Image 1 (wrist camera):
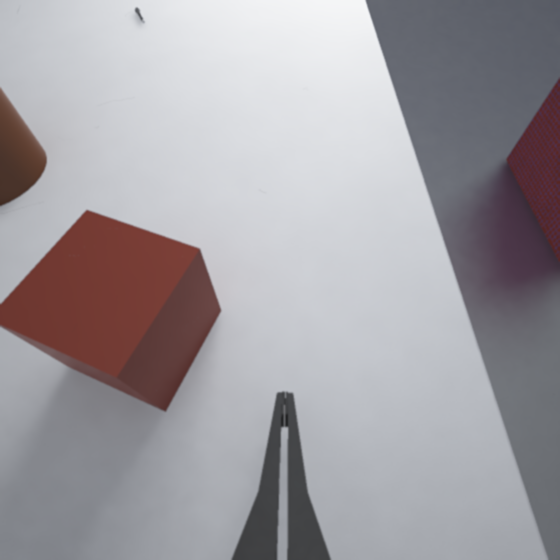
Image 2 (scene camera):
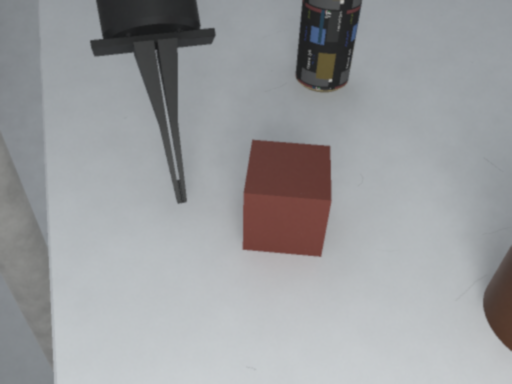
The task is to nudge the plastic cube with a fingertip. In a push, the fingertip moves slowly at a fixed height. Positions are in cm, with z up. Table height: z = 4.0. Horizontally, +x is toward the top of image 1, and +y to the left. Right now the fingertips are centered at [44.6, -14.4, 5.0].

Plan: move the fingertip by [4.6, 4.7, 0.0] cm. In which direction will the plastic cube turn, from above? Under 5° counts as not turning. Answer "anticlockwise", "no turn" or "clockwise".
anticlockwise

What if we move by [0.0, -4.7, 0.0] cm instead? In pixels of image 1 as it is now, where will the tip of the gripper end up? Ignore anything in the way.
[398, 397]

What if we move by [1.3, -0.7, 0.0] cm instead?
[300, 367]

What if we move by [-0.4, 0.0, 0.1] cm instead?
[285, 406]

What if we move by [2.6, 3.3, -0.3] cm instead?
[213, 341]
